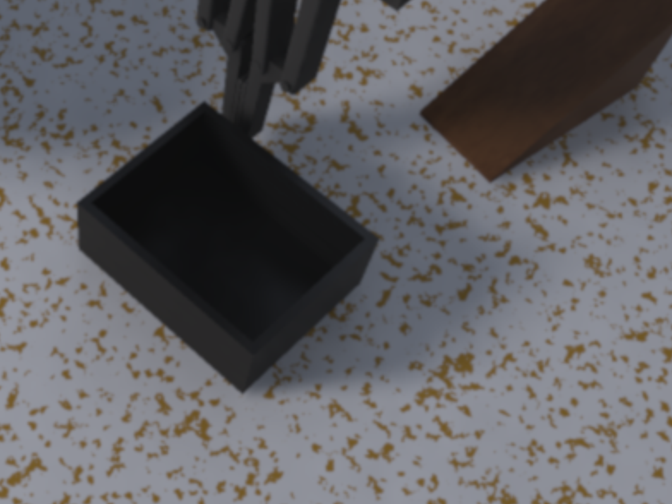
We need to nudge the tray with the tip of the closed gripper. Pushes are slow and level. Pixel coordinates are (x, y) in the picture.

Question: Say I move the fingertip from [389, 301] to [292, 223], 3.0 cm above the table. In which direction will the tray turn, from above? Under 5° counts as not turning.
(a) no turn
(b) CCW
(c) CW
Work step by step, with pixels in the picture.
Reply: In the picture, it goes mostly left.
The center of mass is at [221, 250]. Projected to the push's height, it's at [226, 227].
The push's line passes above the center of mass.
Pushing left, above the center of mass, turns it counterclockwise.
Answer: b
